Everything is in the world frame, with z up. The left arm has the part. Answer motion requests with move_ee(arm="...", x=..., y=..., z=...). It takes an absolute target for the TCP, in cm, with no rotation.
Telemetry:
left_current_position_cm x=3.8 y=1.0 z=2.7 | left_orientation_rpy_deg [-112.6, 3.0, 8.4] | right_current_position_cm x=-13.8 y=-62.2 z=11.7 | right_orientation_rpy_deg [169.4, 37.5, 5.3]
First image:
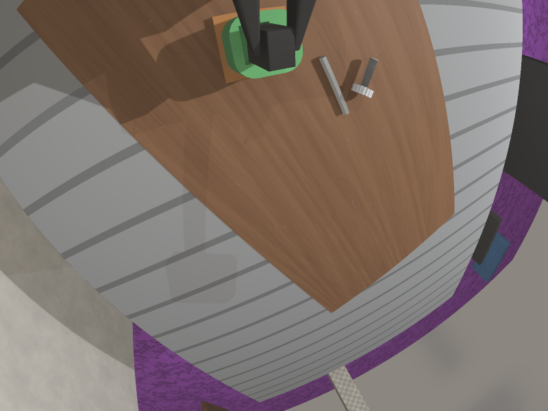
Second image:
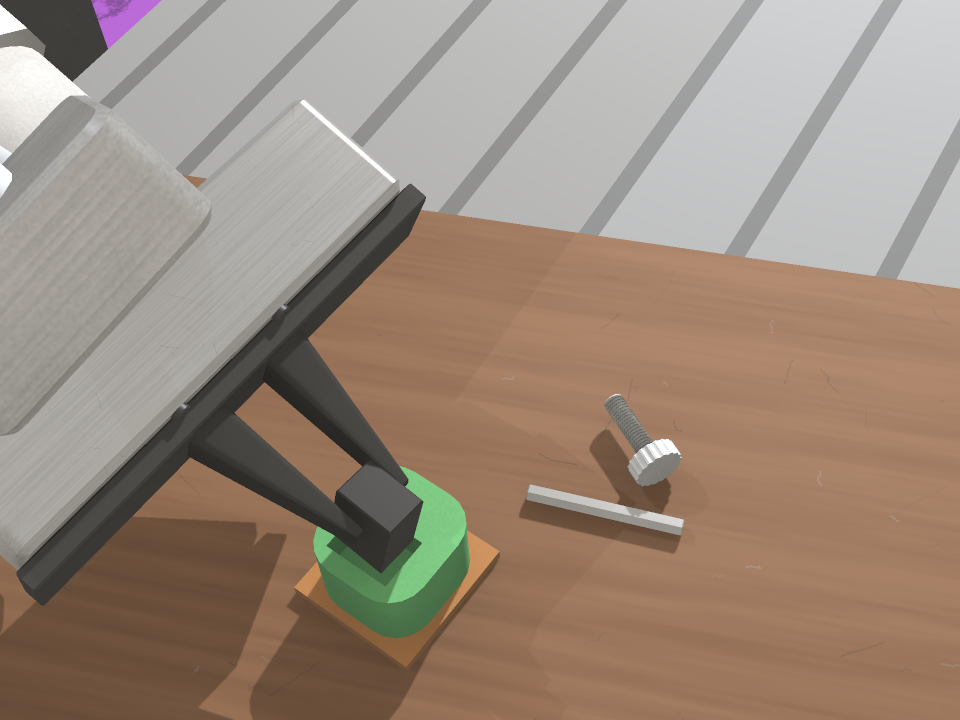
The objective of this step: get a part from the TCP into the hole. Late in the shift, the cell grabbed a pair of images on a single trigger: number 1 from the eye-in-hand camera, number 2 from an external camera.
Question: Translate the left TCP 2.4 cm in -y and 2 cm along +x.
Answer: move_ee(arm="left", x=5.8, y=-1.4, z=2.7)
